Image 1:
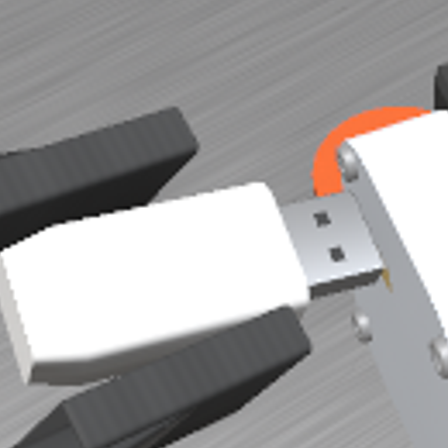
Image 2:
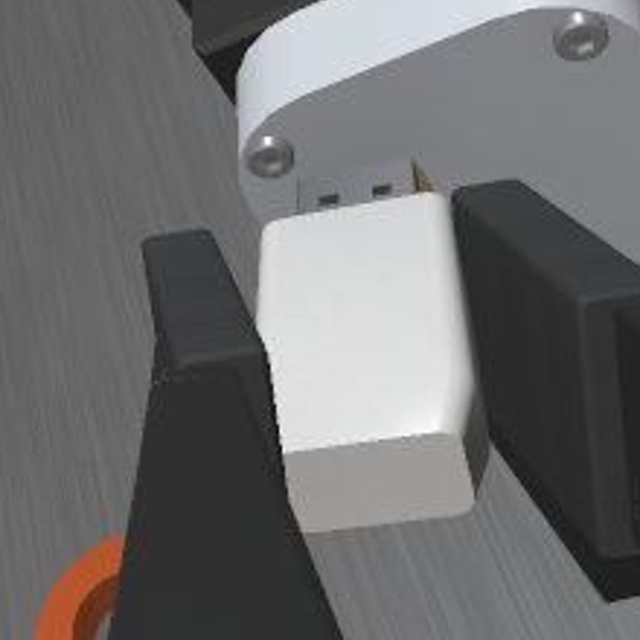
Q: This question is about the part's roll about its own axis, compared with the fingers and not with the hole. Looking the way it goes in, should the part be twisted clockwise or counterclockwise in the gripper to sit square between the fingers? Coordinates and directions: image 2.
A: It should be twisted clockwise in the gripper.
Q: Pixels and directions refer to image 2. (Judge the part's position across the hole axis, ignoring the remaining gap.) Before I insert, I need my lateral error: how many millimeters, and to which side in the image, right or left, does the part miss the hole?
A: 0.9 mm, left
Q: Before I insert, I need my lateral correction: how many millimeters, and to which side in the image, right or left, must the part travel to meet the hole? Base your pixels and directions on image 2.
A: 0.9 mm, right
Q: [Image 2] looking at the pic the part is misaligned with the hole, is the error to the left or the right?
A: to the left
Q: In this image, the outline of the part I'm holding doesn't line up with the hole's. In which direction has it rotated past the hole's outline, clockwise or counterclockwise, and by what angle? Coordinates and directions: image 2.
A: Clockwise, 14°.
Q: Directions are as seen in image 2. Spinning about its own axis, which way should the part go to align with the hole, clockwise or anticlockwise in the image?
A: It should go anticlockwise.
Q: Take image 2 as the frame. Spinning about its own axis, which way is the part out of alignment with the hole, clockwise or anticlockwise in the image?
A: It's out clockwise.
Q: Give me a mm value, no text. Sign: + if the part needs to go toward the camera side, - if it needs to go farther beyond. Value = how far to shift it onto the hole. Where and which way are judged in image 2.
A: -2.9
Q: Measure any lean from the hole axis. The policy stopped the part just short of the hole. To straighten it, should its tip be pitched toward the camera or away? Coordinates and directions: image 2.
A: Its tip should be pitched toward the camera.
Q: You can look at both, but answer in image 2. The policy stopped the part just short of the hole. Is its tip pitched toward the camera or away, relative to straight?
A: Its tip is pitched away from the camera.
